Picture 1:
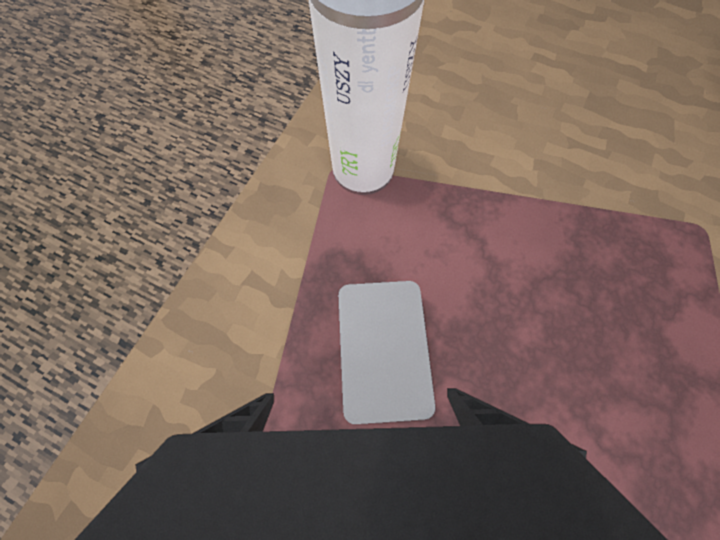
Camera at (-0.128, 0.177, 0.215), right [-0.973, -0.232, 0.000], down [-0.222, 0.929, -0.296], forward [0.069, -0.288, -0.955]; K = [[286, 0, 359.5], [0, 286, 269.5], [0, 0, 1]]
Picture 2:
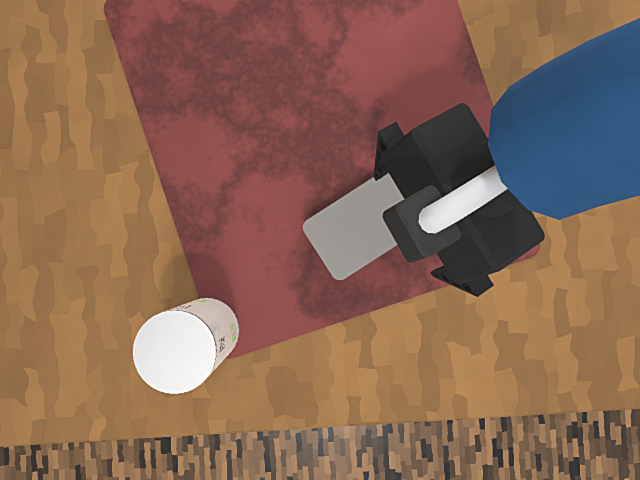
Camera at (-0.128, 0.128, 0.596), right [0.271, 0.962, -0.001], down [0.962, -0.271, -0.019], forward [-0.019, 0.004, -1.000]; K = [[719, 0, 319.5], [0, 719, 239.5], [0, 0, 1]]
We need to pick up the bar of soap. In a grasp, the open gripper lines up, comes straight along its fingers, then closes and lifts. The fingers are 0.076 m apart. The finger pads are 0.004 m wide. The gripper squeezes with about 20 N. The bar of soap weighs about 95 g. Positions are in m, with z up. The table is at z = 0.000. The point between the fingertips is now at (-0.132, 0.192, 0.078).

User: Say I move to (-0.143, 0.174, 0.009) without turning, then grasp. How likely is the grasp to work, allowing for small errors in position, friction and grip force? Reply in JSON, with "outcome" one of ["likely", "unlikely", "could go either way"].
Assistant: {"outcome": "likely"}

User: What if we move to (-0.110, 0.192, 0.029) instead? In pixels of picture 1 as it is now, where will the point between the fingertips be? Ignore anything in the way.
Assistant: (325, 377)

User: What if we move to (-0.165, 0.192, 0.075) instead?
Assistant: (432, 412)
